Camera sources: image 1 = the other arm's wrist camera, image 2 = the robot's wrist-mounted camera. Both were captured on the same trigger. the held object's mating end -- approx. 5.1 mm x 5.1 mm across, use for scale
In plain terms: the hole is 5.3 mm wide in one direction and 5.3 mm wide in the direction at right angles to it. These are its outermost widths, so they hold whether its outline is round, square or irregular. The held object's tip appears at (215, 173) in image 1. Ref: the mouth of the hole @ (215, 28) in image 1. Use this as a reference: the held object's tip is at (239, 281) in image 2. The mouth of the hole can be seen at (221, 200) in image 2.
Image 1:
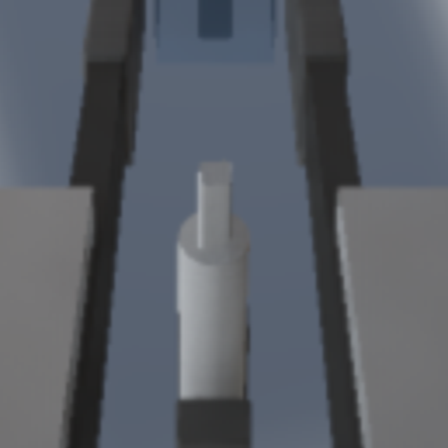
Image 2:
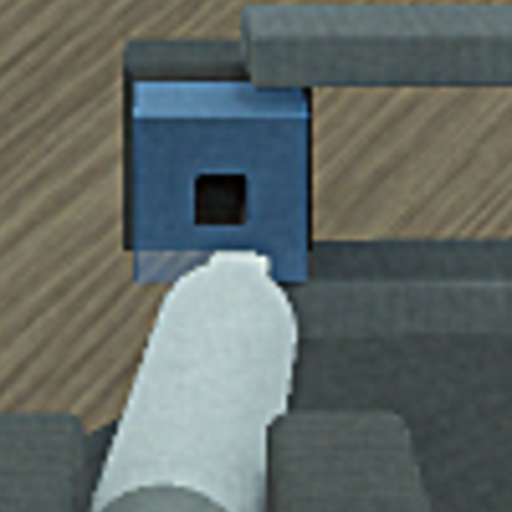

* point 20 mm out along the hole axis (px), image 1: (215, 127)
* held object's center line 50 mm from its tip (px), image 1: (212, 353)
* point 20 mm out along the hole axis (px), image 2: (225, 253)
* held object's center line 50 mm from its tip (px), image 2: (190, 480)
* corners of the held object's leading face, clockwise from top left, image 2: (212, 250), (270, 255), (267, 311), (209, 306)
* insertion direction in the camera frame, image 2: [0.00, -0.15, 0.99]
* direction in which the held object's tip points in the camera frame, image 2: [0.09, -0.14, 0.99]
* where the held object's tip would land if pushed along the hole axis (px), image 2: (232, 200)
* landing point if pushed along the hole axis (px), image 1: (215, 32)
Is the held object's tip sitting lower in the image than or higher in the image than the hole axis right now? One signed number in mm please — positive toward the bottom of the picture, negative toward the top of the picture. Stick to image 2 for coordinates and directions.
0.0
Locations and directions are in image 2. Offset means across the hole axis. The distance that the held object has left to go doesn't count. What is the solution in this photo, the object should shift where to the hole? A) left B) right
A
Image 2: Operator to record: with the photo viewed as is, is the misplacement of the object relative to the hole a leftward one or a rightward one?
Rightward
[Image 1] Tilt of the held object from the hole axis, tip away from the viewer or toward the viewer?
toward
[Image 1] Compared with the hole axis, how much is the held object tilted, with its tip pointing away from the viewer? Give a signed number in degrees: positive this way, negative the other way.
-5
